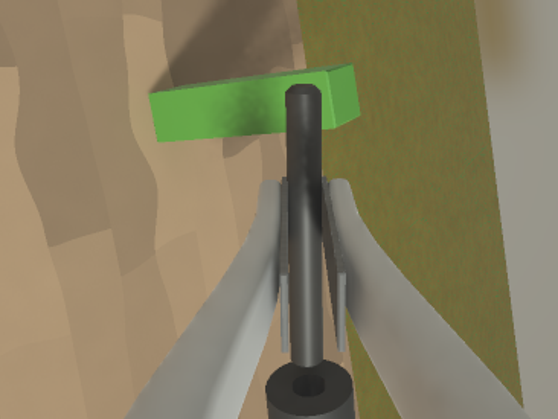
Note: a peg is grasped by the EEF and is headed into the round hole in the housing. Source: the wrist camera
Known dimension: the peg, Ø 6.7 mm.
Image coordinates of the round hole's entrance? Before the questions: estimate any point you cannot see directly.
(309, 385)

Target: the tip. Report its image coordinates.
(306, 361)

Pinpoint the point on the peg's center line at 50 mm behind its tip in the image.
(303, 123)

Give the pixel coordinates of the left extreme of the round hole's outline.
(291, 386)

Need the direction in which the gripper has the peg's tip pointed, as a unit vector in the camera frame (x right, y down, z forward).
[0.02, 0.98, 0.22]

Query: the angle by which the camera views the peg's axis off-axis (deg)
57°

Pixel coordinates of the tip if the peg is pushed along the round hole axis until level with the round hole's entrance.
(307, 372)

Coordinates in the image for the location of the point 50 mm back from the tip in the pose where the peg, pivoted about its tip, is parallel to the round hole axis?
(286, 126)

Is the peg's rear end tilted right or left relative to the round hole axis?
right

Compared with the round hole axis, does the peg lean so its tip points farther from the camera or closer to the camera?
closer

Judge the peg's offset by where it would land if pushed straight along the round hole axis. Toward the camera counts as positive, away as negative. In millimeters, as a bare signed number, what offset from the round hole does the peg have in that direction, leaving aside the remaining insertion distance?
-4.0

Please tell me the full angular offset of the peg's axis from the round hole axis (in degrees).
4°
